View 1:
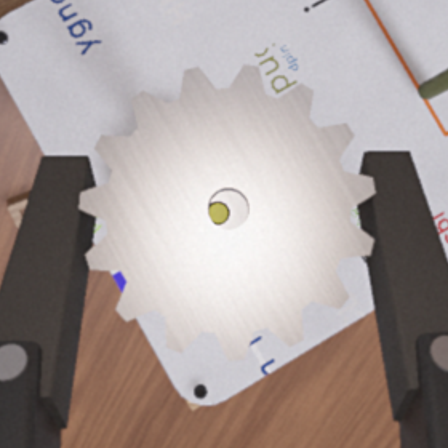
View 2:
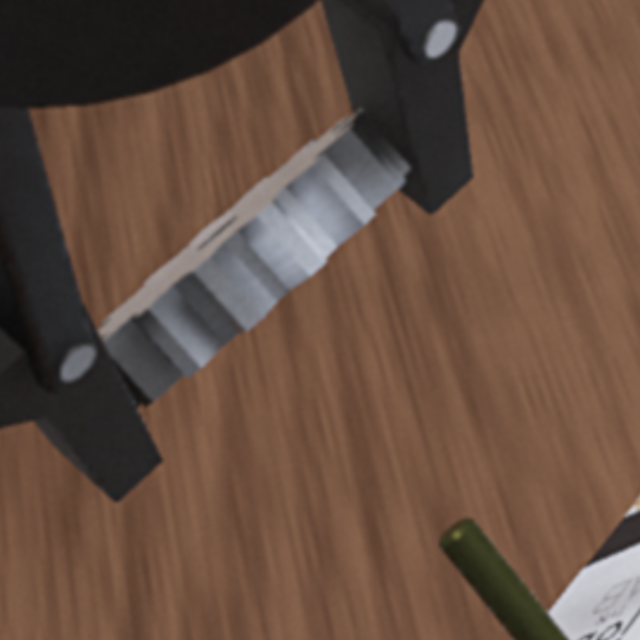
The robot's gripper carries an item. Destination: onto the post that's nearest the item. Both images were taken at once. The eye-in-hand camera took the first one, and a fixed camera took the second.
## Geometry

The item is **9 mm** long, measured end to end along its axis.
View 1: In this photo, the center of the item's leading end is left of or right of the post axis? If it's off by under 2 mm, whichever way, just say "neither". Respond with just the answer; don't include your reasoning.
neither

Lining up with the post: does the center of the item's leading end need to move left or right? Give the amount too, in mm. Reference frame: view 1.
left, 1 mm

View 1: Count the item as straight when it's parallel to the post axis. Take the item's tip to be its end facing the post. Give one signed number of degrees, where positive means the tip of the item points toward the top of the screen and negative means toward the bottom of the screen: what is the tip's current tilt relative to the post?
-2

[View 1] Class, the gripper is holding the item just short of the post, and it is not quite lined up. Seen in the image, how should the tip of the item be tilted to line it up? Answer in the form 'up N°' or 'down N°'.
up 2°

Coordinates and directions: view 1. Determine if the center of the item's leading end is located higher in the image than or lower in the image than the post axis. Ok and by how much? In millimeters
0 mm

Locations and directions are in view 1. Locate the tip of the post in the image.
(218, 213)

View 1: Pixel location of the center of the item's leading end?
(228, 210)

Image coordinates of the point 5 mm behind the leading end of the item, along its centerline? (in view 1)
(228, 209)

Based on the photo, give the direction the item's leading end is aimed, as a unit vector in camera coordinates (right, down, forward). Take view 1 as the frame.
[-0.02, 0.11, 0.99]

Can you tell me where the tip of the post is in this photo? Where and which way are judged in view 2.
(453, 529)

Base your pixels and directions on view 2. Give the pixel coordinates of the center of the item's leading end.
(267, 290)

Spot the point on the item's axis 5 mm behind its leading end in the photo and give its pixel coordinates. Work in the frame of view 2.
(239, 258)

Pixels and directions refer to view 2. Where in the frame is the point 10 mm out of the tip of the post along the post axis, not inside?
(403, 466)

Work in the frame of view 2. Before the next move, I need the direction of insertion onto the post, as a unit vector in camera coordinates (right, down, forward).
[0.59, 0.78, 0.22]

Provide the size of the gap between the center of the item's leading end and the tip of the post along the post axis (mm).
37 mm

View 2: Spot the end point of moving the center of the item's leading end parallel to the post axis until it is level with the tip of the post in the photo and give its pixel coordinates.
(455, 526)

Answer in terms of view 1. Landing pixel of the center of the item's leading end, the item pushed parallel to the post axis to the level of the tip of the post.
(220, 212)
